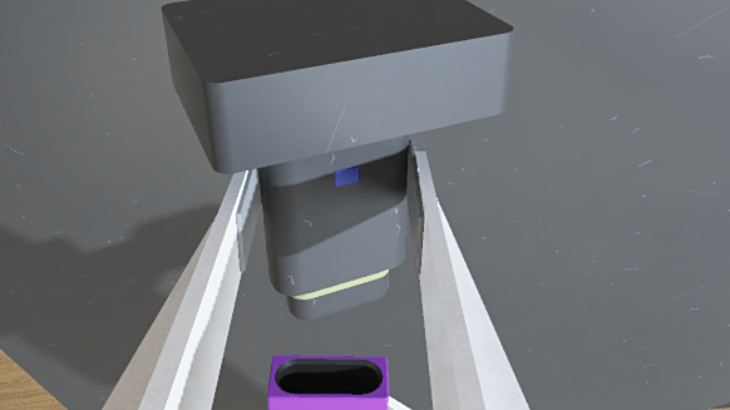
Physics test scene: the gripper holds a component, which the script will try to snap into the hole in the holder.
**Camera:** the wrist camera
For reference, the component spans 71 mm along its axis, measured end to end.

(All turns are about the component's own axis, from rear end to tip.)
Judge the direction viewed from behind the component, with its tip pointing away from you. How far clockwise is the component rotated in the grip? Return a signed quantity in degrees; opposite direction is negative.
-24

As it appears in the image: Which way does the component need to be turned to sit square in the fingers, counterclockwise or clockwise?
Clockwise

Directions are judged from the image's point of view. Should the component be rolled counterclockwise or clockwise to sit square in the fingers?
Clockwise

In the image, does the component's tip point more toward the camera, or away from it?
Away

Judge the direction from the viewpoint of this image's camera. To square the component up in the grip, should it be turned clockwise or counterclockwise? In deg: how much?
Clockwise, 24°
